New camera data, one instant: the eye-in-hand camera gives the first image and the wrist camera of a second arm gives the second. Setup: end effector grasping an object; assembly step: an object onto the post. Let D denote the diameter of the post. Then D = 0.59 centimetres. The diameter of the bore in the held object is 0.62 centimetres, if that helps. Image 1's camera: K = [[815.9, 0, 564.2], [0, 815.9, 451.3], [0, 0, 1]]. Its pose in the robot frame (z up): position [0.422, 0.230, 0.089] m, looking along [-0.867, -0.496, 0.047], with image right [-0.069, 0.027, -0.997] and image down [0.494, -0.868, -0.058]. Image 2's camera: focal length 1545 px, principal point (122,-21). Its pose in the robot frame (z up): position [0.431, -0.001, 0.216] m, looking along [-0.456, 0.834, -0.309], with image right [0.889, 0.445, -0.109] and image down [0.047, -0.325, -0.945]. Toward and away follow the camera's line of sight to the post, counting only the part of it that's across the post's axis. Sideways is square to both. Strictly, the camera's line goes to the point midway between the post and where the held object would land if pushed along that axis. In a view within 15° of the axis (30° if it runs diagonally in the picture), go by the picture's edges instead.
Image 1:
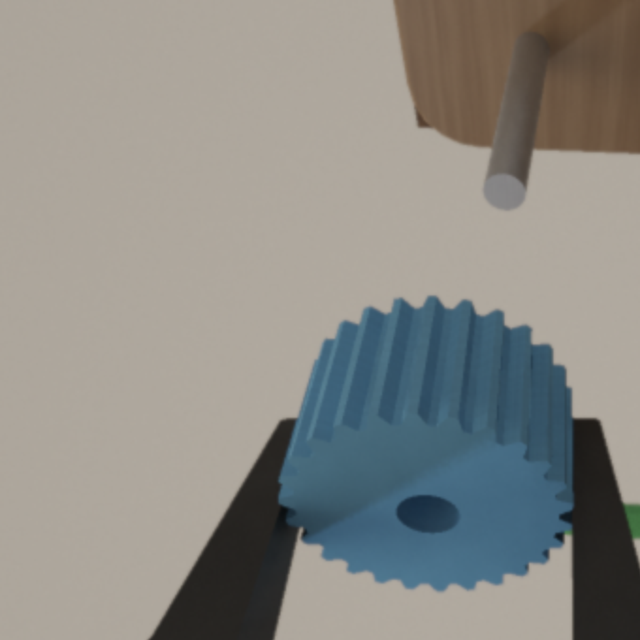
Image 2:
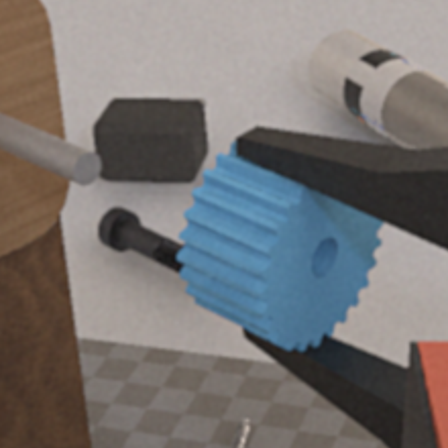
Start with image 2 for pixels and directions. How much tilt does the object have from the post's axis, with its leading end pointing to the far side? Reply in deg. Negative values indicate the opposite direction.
-6.6
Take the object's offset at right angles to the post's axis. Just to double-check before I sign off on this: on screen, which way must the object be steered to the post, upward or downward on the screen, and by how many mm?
Downward, 2.1 mm
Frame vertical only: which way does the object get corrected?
Toward the bottom
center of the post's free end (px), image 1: (504,192)
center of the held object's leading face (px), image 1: (444,398)
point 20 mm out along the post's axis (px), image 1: (485,292)
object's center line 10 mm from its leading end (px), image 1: (434,468)
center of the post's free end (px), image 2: (87,168)
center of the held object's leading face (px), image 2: (241,221)
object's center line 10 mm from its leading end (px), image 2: (293,243)
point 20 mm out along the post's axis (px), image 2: (163,202)
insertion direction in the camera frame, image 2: [-0.63, -0.18, 0.76]
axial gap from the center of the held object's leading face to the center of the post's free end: 3.78 cm
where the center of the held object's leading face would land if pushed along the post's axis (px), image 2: (88,156)
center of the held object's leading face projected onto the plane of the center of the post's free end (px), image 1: (488,188)
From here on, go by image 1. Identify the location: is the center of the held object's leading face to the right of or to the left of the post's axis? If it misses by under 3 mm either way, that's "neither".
neither
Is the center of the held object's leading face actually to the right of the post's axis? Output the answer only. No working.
no
